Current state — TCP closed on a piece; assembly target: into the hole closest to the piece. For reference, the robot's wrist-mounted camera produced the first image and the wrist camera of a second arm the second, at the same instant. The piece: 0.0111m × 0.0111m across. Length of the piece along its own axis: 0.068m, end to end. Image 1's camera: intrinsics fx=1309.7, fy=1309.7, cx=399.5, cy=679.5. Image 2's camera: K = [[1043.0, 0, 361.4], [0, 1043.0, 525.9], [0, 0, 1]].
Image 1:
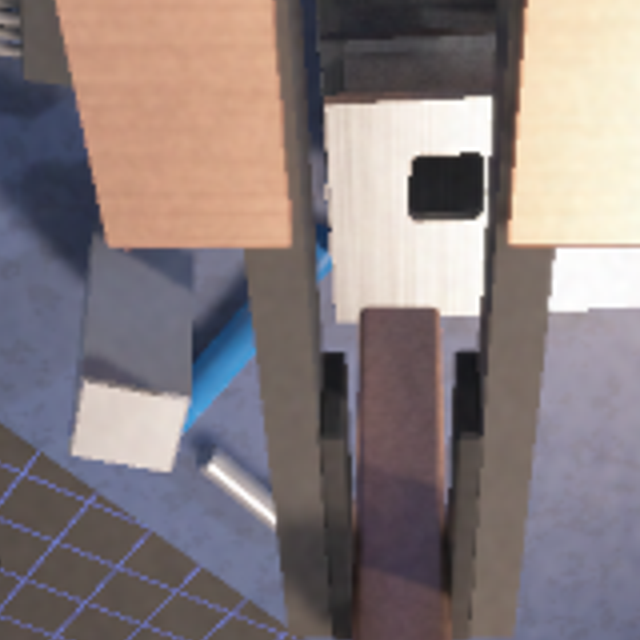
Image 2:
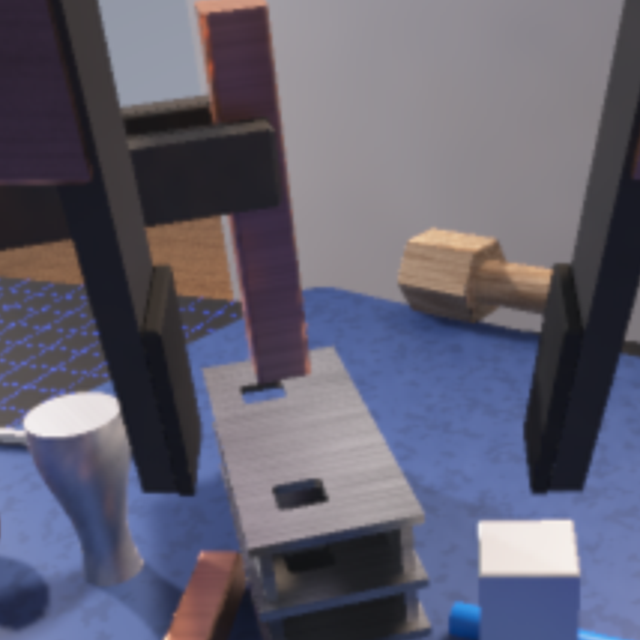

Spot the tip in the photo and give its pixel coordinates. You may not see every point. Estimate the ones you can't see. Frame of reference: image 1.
(399, 339)
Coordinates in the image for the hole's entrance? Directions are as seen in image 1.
(447, 188)
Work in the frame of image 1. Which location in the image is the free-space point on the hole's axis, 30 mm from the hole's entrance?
(467, 312)
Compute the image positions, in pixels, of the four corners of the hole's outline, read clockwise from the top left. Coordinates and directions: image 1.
(409, 155), (487, 151), (483, 220), (408, 223)
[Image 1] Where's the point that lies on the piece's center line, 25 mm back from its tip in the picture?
(400, 467)
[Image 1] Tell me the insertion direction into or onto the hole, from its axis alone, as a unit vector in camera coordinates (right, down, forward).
[-0.08, -0.81, 0.58]
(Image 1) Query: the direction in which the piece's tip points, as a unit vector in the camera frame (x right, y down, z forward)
[0.00, -0.81, 0.59]
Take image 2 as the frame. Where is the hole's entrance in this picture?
(299, 493)
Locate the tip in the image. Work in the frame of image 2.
(280, 366)
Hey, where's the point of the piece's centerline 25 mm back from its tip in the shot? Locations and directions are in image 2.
(264, 250)
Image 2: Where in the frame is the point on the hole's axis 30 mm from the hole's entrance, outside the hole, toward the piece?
(283, 376)
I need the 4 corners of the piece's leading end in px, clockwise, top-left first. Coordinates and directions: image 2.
(250, 359), (302, 350), (312, 374), (258, 384)
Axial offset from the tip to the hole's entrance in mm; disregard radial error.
37 mm
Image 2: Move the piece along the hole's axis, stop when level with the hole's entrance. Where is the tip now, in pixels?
(301, 517)
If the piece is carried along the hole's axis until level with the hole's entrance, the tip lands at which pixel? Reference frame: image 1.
(381, 183)
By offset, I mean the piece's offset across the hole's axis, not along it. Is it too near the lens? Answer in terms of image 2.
Yes
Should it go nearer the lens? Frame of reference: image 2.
No
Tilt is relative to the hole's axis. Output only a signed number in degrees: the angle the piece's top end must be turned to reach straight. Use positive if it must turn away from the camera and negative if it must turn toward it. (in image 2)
4.3
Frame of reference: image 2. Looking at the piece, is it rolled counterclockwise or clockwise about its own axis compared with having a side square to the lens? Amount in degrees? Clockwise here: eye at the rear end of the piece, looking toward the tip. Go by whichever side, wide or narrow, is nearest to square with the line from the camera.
6.2° counterclockwise
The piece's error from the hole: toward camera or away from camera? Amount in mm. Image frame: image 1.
Toward camera, 3 mm.
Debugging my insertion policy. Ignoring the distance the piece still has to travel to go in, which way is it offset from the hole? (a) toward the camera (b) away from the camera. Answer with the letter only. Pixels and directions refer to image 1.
a
